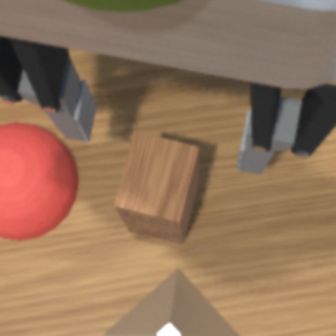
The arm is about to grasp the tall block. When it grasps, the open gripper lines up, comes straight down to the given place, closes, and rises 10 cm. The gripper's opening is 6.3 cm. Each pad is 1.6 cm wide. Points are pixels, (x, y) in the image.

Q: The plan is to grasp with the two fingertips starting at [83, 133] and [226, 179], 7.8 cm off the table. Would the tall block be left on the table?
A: Yes.
